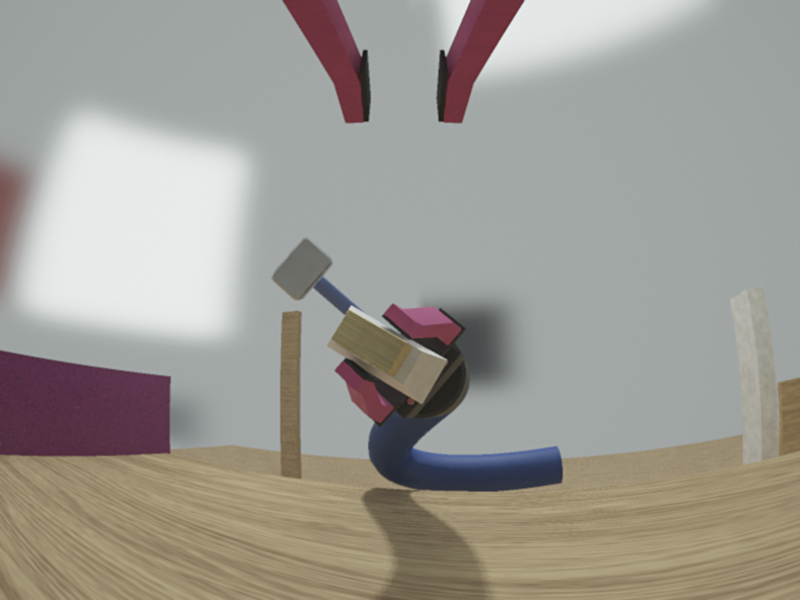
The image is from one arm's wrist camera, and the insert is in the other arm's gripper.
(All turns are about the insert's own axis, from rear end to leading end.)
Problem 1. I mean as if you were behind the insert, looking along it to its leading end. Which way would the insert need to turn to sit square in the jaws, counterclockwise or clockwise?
Counterclockwise
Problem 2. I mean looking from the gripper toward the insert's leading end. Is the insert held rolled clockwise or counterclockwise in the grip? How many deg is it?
Clockwise, 11 degrees
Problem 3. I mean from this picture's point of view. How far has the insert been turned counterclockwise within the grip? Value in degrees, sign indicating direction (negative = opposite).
11
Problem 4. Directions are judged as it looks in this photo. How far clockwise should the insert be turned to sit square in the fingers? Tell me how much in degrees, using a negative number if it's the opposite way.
11
